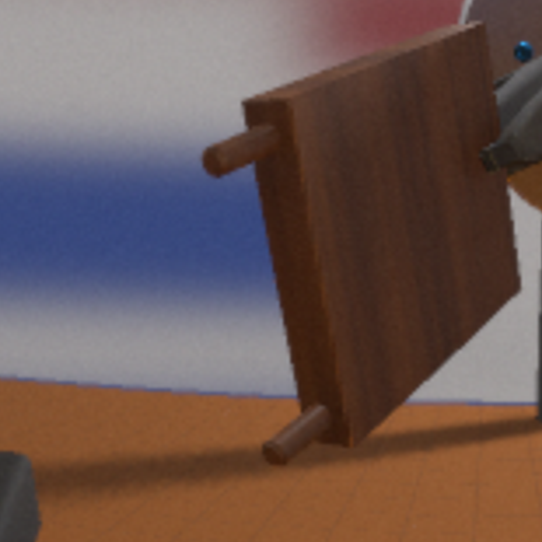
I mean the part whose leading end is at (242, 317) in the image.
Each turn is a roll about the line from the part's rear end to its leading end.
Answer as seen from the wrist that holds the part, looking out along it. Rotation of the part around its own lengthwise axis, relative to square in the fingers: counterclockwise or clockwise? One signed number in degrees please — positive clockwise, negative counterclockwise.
-20

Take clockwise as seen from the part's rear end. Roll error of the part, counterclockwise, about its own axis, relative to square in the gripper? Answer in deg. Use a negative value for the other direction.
20
